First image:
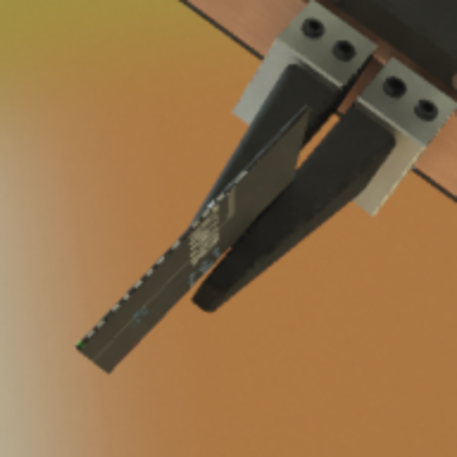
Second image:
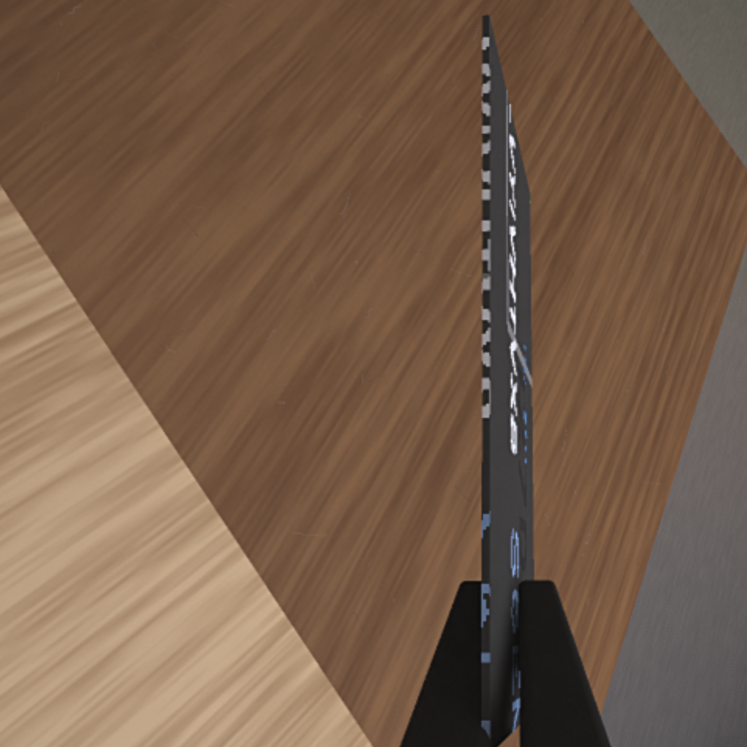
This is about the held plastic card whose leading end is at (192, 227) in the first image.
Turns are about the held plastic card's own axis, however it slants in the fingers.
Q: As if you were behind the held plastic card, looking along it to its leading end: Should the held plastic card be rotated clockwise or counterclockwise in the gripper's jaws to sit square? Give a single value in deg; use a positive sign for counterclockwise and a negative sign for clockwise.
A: -6
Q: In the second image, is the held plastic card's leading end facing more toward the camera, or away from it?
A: away
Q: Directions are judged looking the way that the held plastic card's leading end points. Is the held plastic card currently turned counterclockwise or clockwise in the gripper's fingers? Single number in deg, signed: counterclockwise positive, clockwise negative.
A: 6
